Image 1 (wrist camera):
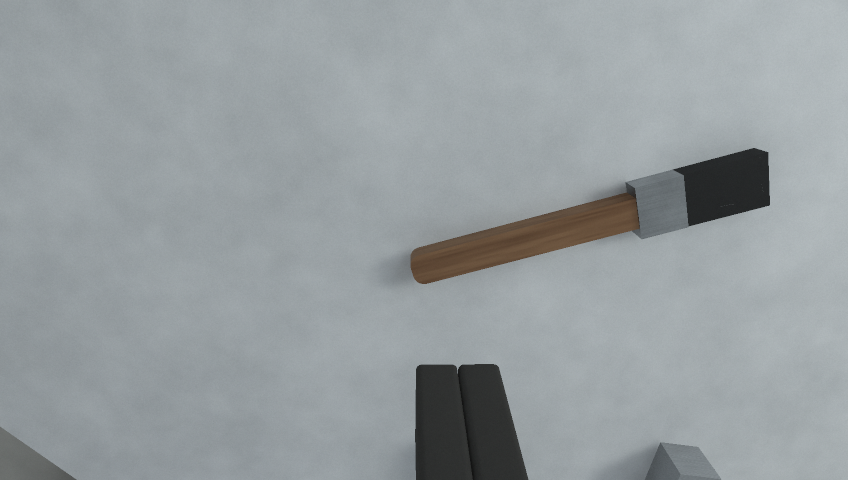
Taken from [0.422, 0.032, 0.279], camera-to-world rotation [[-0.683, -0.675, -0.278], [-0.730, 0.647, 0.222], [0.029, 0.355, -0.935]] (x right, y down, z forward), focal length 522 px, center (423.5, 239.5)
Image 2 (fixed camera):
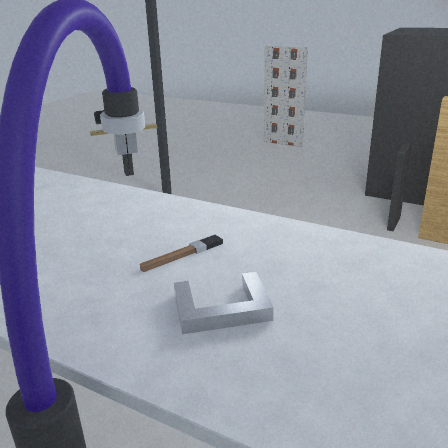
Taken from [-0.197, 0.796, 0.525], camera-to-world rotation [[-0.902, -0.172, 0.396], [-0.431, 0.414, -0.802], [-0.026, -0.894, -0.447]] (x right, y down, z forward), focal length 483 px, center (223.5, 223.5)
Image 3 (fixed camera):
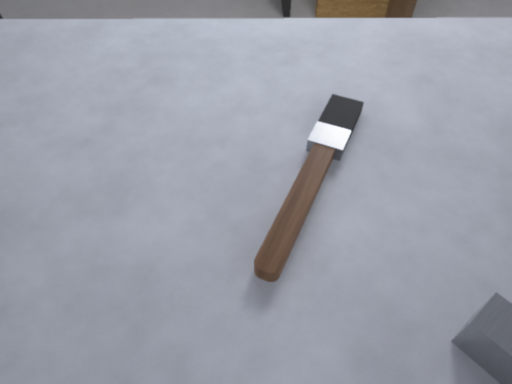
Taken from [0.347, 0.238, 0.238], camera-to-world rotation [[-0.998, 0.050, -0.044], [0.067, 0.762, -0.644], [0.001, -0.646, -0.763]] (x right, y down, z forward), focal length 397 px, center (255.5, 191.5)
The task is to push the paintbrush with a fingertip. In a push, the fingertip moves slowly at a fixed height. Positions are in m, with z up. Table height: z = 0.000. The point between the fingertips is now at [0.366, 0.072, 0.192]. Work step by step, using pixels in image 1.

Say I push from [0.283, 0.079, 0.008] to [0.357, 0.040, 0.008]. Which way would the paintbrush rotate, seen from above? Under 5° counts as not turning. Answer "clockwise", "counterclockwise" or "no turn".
Center of mass: [605, 217]
Path: [515, 288] to [482, 149]
Looking along the push, its line passes 0.058 m left of the center of mass.
Pushing on the left turns it clockwise.
Answer: clockwise
